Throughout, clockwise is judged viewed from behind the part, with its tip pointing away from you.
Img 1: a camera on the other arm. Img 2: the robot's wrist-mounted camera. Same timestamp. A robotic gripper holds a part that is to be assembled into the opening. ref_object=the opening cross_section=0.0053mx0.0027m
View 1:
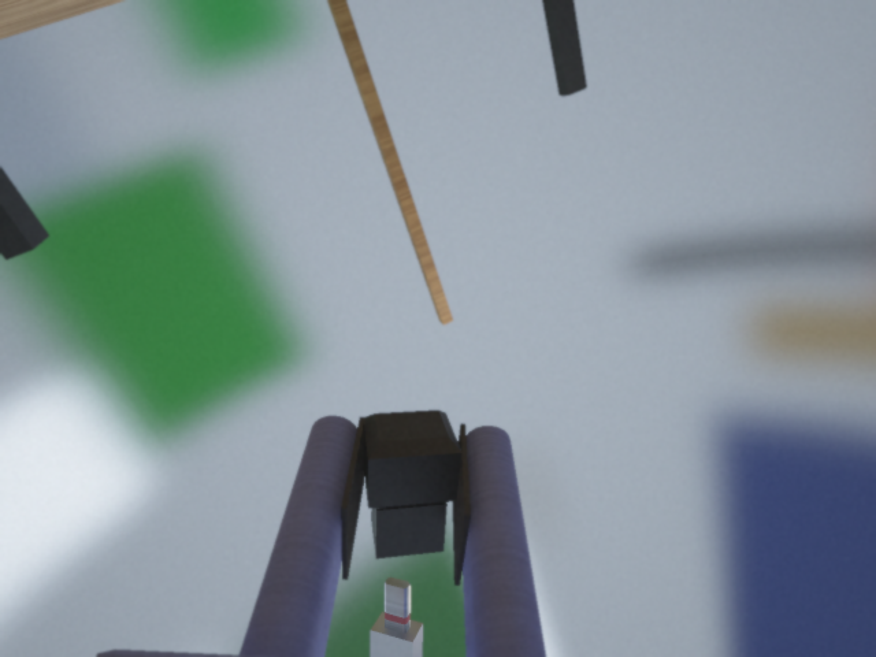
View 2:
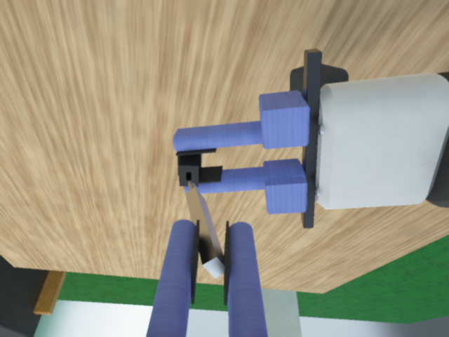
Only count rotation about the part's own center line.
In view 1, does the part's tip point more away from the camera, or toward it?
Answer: Toward
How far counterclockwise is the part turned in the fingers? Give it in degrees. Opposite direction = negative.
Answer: +31
